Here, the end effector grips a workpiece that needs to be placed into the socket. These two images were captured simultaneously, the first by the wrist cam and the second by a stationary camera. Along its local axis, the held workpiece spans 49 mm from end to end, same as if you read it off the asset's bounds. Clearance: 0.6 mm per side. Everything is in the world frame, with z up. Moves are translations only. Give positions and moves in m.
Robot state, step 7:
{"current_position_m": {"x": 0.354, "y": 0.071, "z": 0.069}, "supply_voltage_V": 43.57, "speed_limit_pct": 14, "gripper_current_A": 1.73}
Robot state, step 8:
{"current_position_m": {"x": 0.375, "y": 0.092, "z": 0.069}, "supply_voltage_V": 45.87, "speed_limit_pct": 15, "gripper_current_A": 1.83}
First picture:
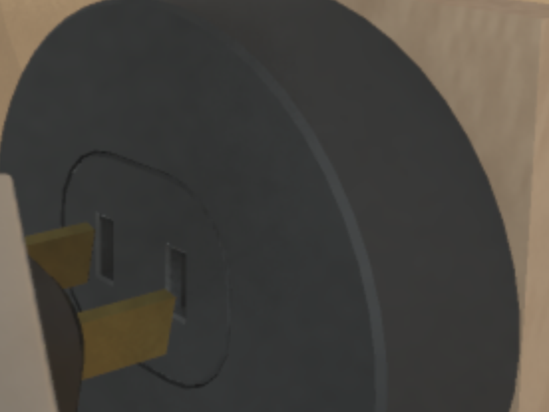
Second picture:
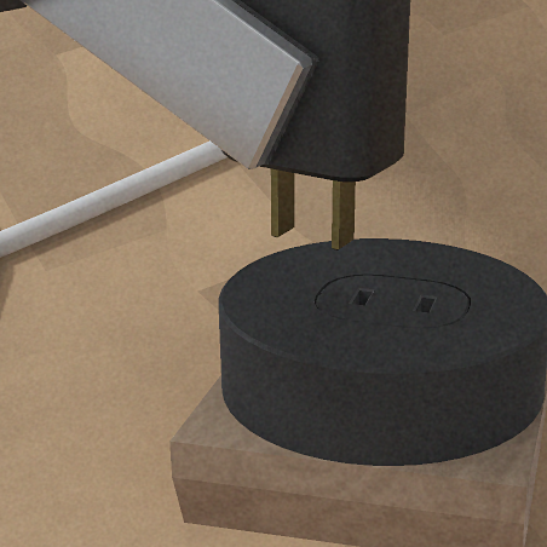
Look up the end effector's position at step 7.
{"x": 0.354, "y": 0.071, "z": 0.069}

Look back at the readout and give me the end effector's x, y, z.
{"x": 0.375, "y": 0.092, "z": 0.069}
